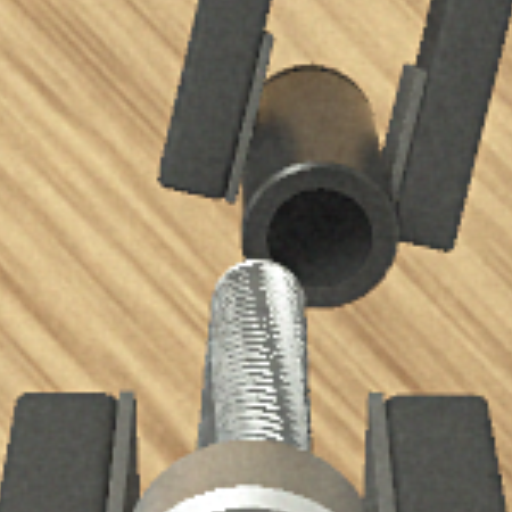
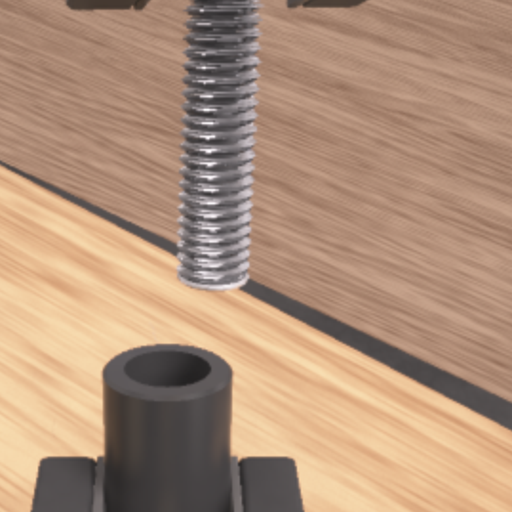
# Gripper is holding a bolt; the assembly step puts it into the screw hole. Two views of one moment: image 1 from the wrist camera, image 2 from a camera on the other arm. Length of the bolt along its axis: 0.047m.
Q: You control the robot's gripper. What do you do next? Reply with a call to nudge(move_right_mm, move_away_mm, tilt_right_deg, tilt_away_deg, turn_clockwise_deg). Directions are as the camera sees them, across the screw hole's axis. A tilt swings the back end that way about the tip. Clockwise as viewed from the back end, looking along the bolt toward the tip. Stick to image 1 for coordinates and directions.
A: nudge(5.6, -1.7, 1, 2, 0)
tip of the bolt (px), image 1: [258, 301]
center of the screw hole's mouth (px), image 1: [319, 238]
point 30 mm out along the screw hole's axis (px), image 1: [336, 397]
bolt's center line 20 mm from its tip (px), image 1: [255, 405]
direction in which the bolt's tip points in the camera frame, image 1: [0.02, -0.24, 0.97]
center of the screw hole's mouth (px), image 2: [167, 368]
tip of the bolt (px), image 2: [212, 278]
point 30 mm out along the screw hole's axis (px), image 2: [167, 86]
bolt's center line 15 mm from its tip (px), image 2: [217, 142]
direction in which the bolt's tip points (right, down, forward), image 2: [-0.02, 0.94, 0.34]
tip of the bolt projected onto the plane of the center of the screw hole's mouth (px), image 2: [211, 355]
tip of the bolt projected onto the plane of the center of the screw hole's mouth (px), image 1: [258, 259]
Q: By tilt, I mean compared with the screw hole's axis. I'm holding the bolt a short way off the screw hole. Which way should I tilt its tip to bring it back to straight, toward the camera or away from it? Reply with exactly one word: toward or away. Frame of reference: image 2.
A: toward
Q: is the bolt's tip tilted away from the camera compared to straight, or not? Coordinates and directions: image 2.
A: yes
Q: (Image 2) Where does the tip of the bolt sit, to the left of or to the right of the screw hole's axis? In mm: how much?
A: 4.8 mm right
